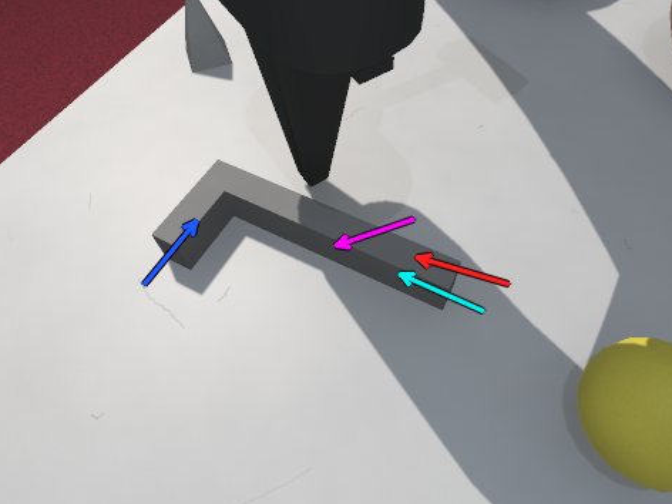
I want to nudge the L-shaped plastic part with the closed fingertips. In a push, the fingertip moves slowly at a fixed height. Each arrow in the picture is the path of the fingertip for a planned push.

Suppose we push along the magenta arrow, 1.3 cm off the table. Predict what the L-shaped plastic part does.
It slides, and turns clockwise by about 20° (seen from above).
